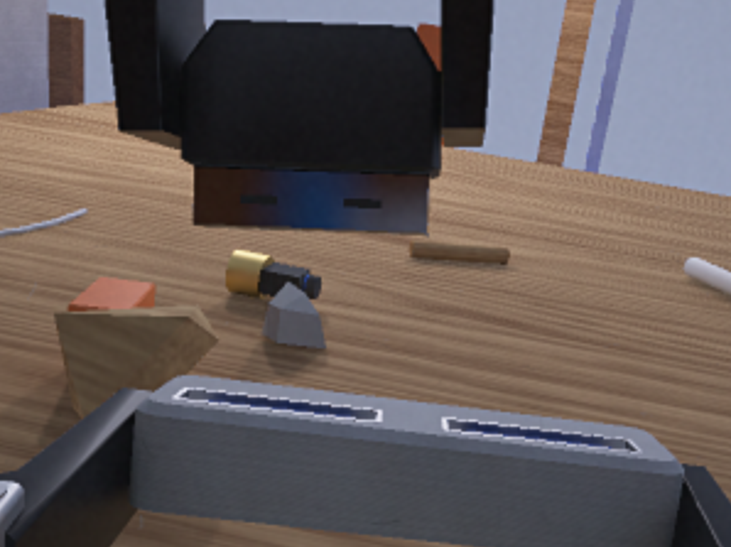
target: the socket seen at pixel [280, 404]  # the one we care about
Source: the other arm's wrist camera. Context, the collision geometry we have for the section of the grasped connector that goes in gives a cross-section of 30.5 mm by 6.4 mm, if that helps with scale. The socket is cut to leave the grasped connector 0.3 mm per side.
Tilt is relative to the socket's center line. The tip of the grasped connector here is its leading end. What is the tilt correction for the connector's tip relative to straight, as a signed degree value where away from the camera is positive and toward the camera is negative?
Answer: +4°
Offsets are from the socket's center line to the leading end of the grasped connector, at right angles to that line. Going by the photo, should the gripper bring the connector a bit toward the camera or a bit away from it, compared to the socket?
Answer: A bit away from the camera, 19.4 mm.
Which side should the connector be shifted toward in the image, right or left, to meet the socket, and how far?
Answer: Left, 2.1 mm
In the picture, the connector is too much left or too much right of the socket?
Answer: Too much right
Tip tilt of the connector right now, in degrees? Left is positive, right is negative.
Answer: -5°
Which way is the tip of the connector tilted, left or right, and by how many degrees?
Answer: Right, 5 degrees
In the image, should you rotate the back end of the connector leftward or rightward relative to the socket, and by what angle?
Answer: Rightward, 5°
